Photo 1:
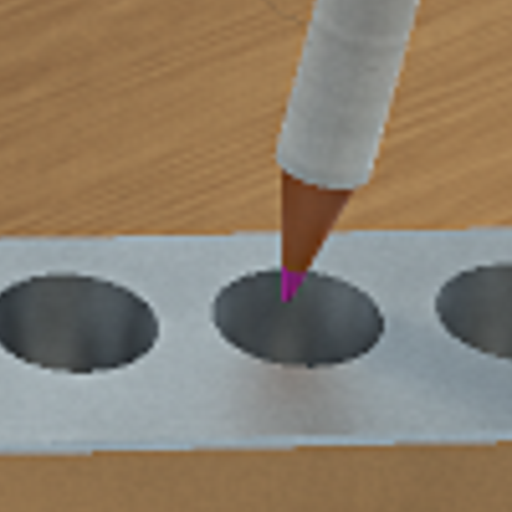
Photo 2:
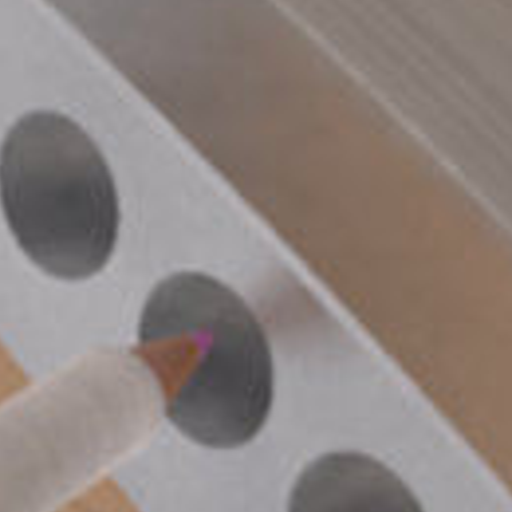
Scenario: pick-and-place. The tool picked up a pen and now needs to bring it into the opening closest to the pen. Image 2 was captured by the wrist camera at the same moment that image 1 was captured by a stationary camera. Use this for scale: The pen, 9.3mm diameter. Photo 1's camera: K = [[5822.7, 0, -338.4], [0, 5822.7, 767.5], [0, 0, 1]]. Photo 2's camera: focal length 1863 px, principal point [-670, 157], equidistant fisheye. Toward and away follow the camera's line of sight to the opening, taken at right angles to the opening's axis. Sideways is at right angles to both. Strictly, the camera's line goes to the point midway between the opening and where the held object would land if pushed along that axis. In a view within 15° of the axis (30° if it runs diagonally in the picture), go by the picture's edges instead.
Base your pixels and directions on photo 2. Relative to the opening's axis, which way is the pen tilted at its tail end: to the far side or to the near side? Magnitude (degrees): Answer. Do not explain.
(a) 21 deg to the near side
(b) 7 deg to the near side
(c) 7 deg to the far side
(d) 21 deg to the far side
b
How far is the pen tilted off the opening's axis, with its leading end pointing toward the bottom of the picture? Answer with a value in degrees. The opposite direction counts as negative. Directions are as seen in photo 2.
-6
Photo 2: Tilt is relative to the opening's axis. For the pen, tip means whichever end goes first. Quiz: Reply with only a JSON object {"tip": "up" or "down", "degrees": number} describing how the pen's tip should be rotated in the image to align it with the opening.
{"tip": "down", "degrees": 6}
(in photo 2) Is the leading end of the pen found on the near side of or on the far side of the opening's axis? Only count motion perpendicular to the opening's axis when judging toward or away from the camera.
Near side
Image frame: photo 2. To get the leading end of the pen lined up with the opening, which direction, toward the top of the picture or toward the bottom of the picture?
Down
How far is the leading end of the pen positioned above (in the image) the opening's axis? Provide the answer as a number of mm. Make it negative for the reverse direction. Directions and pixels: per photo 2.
2
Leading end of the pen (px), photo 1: [285, 299]
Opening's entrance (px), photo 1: [297, 317]
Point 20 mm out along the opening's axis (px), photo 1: [320, 142]
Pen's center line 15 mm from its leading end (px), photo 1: [322, 163]
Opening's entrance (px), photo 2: [204, 360]
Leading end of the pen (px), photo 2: [210, 335]
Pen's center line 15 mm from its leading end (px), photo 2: [117, 398]
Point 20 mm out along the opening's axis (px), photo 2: [47, 434]
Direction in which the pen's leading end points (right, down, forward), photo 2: [0.82, -0.28, 0.49]
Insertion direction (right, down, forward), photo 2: [0.90, -0.24, 0.35]
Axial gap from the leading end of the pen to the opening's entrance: 0 mm
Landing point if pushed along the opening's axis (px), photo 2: [211, 334]
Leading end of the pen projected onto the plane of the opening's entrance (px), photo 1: [285, 301]
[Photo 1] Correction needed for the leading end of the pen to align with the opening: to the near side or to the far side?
Near side
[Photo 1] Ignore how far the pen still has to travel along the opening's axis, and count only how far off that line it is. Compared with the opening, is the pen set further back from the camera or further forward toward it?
Further back
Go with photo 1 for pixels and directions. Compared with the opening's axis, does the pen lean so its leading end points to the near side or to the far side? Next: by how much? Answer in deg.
6 deg to the near side
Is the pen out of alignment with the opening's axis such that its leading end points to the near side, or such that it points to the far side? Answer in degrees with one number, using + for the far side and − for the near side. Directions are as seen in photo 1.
-6
